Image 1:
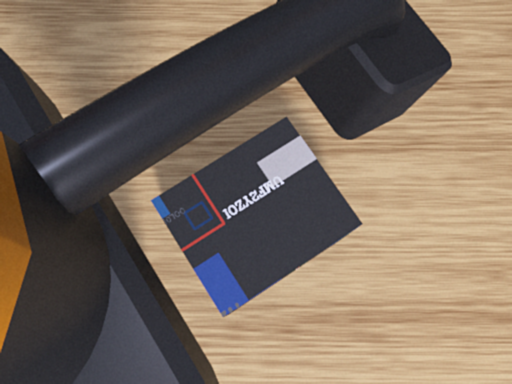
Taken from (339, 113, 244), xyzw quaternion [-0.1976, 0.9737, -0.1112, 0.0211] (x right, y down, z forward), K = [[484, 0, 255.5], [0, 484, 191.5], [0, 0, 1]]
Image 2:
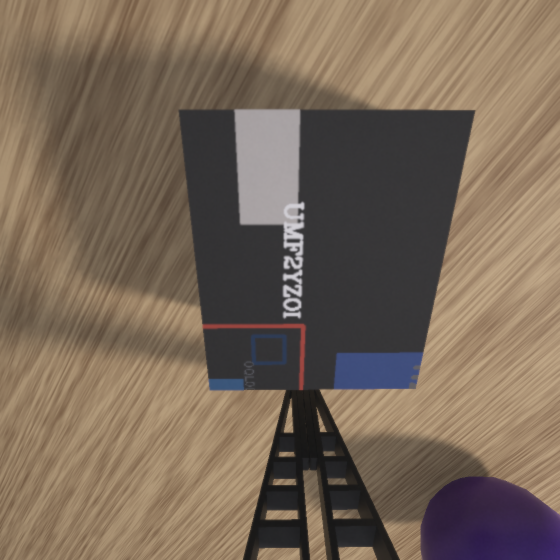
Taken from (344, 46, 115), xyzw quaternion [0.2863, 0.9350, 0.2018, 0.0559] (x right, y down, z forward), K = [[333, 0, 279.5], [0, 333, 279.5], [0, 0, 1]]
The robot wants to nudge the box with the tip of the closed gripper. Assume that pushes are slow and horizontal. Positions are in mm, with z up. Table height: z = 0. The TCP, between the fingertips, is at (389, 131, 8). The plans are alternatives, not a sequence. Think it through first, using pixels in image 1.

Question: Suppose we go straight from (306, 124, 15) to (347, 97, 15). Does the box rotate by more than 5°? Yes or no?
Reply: Center of mass: (256, 220)
Path: (312, 356) to (252, 264)
Looking along the push, its line passes 12 mm left of the center of mass.
Pushing on the left turns it clockwise.
Answer: Yes

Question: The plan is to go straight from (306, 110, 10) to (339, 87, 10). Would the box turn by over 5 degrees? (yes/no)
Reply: Center of mass: (256, 220)
Path: (322, 326) to (274, 254)
The line of the push goes through the center of mass.
That leaves almost no lever to turn it.
Answer: no

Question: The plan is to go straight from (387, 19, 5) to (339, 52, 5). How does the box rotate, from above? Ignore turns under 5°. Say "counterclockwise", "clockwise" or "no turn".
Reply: Center of mass: (256, 220)
Path: (239, 100) to (302, 191)
Looking along the push, its line passes 29 mm left of the center of mass.
Pushing on the left turns it clockwise.
Answer: clockwise

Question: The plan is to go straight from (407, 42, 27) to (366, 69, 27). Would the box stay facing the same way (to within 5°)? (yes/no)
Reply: Center of mass: (256, 220)
Path: (182, 107) to (237, 190)
The line of the push goes through the center of mass.
That leaves almost no lever to turn it.
Answer: yes
